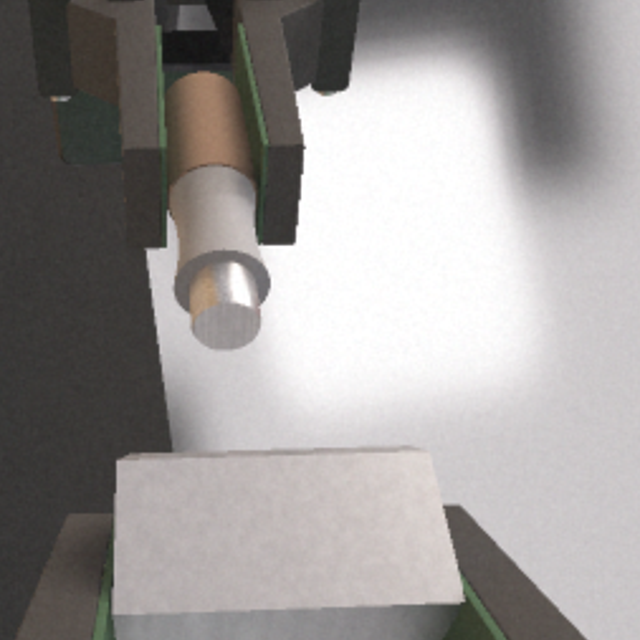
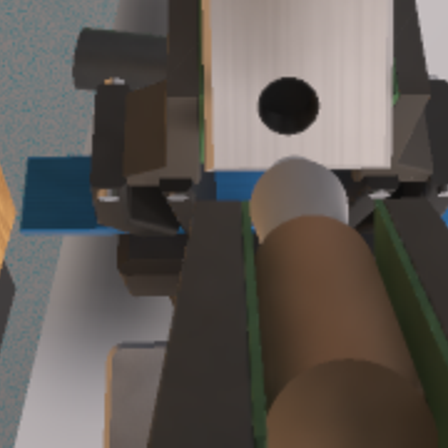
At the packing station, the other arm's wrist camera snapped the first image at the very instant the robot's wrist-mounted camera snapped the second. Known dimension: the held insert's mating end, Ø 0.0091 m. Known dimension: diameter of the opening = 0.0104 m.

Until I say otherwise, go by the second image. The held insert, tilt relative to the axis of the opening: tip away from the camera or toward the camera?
away

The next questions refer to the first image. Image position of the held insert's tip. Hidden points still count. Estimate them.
(226, 327)

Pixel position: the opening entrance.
(248, 496)

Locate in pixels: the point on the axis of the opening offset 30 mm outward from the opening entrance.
(230, 283)

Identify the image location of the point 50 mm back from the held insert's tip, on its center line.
(203, 119)

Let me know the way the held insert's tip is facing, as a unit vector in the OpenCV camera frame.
[0.05, 0.58, -0.81]

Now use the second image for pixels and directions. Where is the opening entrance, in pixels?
(288, 106)

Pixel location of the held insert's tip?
(294, 186)

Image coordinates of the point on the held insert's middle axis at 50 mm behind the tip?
(343, 413)

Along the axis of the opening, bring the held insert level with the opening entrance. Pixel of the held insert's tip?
(281, 116)

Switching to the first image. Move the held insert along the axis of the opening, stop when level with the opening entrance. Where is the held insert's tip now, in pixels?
(239, 489)
